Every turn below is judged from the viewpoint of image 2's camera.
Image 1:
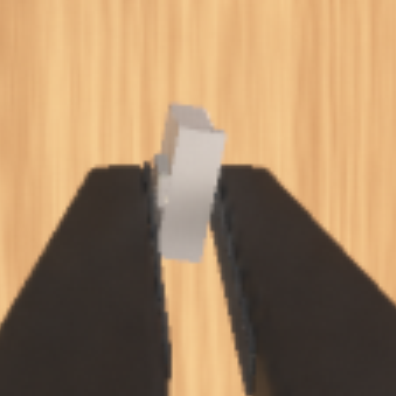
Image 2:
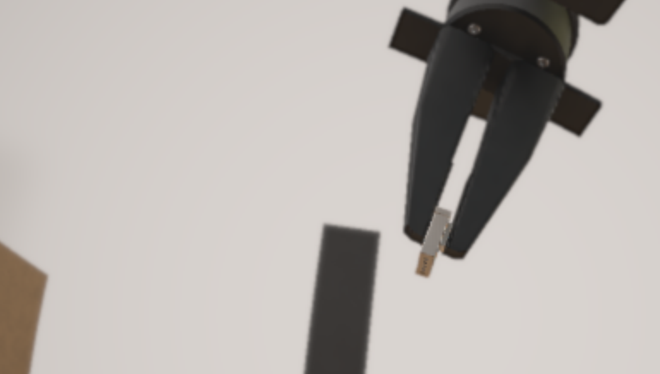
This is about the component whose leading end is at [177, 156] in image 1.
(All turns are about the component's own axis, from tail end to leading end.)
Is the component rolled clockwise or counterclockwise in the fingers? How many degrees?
Counterclockwise, 9°

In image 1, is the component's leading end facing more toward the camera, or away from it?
Away
